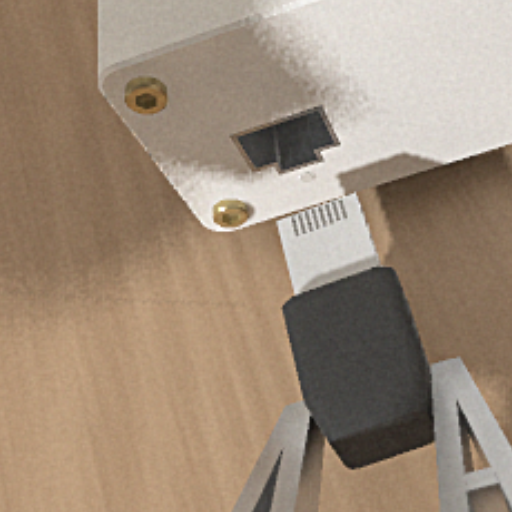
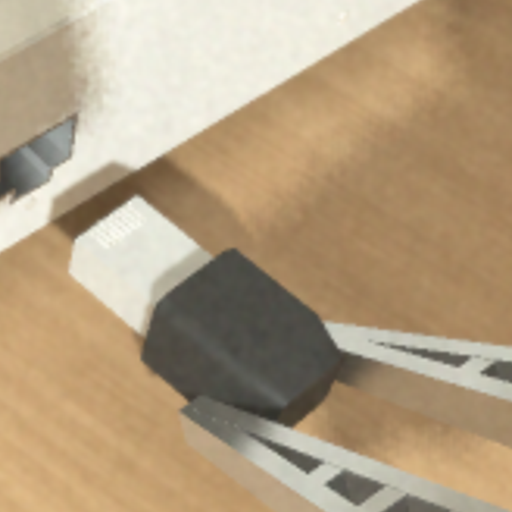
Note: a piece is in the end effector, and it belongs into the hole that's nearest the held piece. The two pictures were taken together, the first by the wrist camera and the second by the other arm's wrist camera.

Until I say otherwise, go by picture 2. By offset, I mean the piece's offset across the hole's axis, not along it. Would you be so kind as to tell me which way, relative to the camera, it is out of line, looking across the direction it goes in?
Away from the camera

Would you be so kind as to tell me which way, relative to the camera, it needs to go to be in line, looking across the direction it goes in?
Toward the camera

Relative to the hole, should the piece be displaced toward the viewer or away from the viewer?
Toward the viewer

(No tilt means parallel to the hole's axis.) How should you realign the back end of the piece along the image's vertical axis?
Tilt it down

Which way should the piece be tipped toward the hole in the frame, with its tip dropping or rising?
rising

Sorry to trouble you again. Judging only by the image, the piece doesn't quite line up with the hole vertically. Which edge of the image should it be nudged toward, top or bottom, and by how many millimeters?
Top, 0.7 mm

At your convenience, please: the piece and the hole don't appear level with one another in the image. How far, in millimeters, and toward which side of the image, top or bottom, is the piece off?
Toward the bottom, 0.7 mm

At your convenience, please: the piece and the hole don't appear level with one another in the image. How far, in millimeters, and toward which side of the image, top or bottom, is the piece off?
Toward the bottom, 0.7 mm

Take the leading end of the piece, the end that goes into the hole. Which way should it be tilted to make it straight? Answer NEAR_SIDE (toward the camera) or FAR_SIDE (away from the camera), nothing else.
FAR_SIDE

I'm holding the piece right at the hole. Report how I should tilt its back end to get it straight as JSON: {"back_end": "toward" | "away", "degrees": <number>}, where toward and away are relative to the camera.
{"back_end": "toward", "degrees": 3}
